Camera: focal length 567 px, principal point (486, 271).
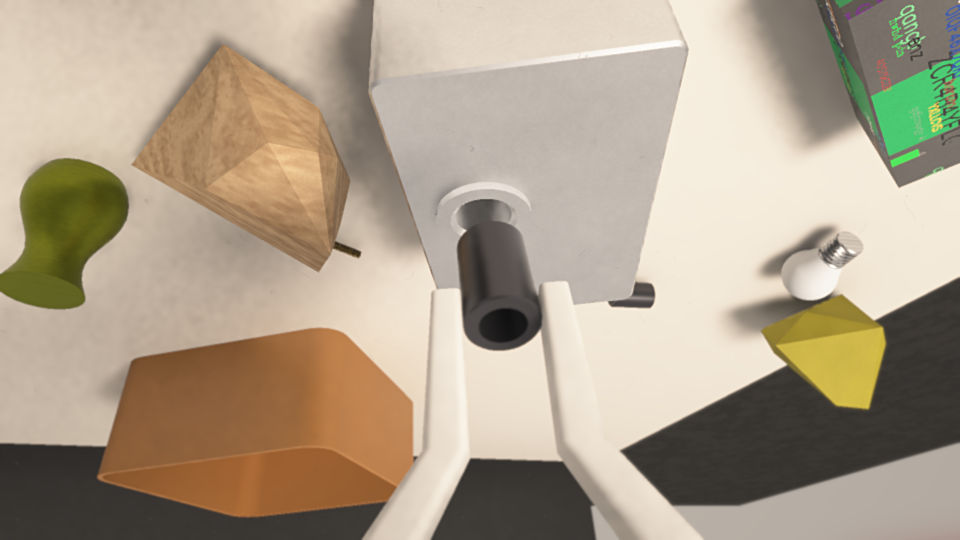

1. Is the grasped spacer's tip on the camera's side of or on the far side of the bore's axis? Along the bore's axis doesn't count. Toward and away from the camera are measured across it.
camera's side

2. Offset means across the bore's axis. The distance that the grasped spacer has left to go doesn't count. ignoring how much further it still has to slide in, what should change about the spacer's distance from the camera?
make it farther

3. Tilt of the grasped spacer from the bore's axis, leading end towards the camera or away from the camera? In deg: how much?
17° away

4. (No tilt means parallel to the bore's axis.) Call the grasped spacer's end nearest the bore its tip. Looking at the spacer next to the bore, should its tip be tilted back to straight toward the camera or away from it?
Its tip should be tilted back toward the camera.

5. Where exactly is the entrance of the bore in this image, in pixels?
(484, 220)

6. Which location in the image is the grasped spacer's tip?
(491, 249)

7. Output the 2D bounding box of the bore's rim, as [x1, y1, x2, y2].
[455, 202, 512, 237]

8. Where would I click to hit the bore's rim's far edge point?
(485, 237)

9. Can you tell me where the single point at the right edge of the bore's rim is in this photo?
(512, 218)

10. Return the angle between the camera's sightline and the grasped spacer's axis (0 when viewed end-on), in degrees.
39

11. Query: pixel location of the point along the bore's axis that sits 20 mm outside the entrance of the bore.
(488, 276)

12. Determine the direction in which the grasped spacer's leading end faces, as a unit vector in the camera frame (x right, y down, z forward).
[-0.09, -0.65, 0.75]

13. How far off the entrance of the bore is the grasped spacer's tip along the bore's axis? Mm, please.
36.8 mm

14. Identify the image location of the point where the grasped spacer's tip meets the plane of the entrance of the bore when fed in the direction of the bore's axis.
(480, 126)

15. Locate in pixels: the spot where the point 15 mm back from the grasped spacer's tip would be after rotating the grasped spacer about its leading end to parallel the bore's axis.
(496, 311)

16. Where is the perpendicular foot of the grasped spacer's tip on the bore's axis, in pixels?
(493, 329)
